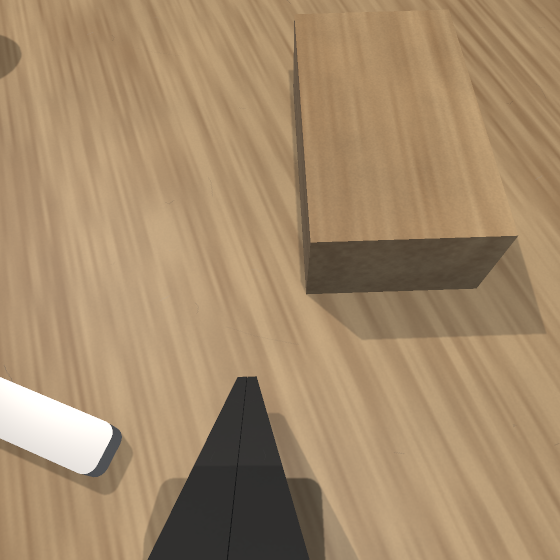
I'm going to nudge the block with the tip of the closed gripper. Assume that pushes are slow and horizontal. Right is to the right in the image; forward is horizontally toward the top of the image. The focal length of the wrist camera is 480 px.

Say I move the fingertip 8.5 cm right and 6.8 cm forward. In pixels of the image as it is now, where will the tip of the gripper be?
[485, 206]

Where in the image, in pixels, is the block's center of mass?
[381, 144]

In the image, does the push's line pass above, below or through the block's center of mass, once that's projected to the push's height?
Below it

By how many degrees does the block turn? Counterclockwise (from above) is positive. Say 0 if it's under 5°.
28
